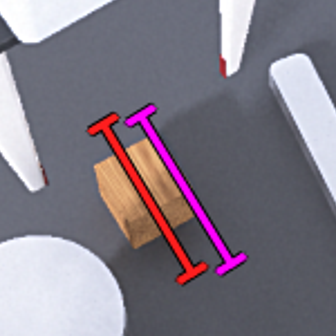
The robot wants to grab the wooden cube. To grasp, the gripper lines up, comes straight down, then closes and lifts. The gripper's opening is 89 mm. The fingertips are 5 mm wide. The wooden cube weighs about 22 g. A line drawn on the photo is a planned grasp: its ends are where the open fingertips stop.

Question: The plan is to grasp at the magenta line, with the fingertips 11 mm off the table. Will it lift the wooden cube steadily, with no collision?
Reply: No.
